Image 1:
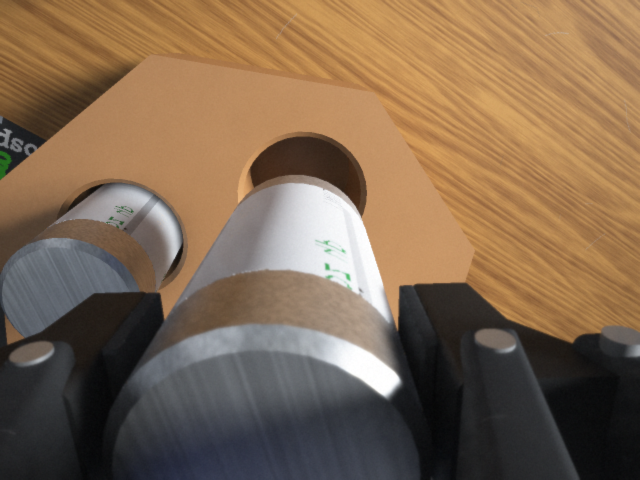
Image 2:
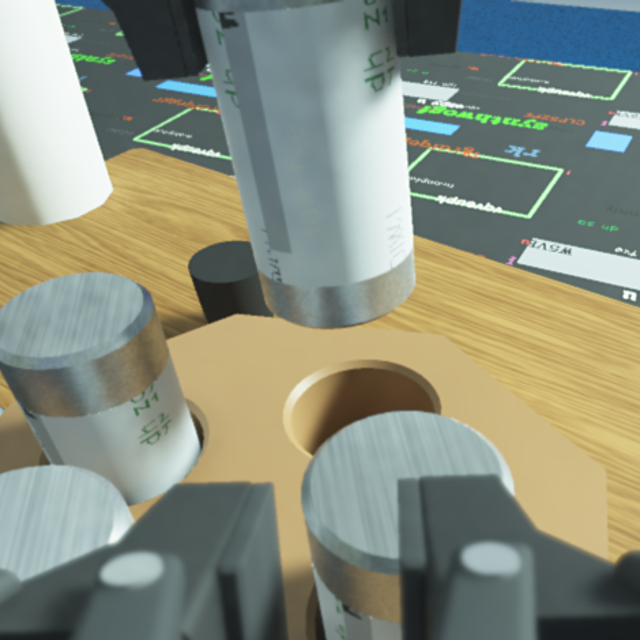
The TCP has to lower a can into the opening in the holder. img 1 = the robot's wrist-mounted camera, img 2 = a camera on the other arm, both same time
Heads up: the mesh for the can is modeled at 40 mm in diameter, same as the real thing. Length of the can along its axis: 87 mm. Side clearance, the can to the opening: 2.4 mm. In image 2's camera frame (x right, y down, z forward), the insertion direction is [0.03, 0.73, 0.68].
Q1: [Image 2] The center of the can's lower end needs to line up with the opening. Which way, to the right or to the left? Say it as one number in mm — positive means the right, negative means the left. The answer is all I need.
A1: 3
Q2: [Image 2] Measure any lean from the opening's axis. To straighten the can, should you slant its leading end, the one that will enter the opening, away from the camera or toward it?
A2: away
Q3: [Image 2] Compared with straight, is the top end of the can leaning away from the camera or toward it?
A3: Away
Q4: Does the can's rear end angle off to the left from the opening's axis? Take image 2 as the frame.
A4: Yes
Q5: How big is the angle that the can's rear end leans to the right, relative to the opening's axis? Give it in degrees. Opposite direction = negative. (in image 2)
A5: -3
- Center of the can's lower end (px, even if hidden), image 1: [296, 240]
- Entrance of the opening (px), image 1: [302, 196]
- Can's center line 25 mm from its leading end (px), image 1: [292, 274]
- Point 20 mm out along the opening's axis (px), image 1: [304, 214]
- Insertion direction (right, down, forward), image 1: [-0.07, -0.38, 0.92]
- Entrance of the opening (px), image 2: [362, 409]
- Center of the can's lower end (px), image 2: [340, 292]
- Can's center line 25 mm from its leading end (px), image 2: [326, 201]
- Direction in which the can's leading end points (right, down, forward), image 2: [0.09, 0.77, 0.63]
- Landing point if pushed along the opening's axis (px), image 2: [352, 409]
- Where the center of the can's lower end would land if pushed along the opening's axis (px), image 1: [294, 197]
